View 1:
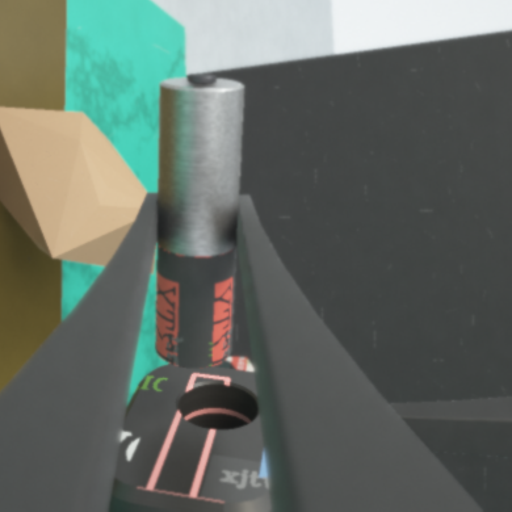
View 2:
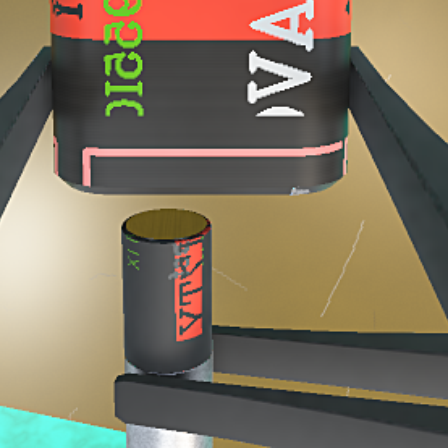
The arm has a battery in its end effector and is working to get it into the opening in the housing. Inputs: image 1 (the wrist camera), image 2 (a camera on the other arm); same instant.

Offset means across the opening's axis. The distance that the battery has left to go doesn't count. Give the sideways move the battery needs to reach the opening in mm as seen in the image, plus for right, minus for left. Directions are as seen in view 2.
-1.0 mm

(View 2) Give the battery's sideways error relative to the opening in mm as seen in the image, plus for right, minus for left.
+1.0 mm

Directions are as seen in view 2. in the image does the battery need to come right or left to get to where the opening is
left

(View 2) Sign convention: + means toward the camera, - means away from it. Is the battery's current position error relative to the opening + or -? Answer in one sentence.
The error is -.
